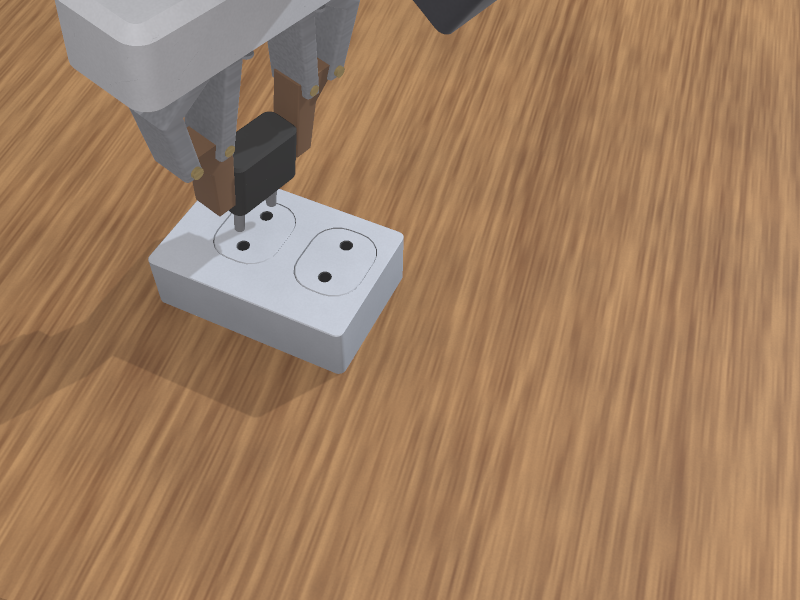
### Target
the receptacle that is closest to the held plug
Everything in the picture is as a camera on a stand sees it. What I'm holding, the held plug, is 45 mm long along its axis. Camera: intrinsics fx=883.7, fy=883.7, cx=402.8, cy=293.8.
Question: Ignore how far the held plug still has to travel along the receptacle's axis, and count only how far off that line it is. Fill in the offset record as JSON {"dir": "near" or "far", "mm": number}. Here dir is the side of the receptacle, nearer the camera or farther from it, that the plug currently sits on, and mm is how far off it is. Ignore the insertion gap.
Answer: {"dir": "far", "mm": 1.1}
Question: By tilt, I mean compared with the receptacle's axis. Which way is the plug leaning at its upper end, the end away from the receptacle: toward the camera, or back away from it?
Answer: Toward the camera
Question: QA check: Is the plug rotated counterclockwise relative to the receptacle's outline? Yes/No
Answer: No
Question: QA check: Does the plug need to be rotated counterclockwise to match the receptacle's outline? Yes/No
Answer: Yes
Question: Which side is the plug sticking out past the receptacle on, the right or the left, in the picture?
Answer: right
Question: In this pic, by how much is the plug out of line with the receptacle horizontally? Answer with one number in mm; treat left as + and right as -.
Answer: -1.4 mm
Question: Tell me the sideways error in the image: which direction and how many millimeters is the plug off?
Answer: Right, 1.4 mm
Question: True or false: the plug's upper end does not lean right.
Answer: false
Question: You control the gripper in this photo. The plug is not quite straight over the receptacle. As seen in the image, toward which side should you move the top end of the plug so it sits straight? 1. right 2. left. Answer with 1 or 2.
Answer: 2
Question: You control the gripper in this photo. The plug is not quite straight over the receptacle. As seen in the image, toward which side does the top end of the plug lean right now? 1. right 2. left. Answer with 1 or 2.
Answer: 1
